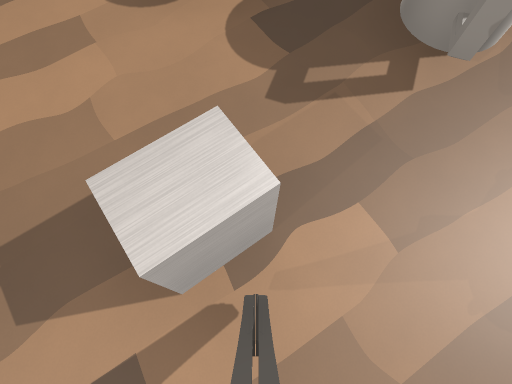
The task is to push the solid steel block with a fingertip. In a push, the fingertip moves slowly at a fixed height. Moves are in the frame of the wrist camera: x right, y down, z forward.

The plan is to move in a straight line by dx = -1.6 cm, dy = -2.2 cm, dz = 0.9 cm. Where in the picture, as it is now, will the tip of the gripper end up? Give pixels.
(219, 244)

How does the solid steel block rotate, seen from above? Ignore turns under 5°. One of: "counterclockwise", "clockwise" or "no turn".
no turn
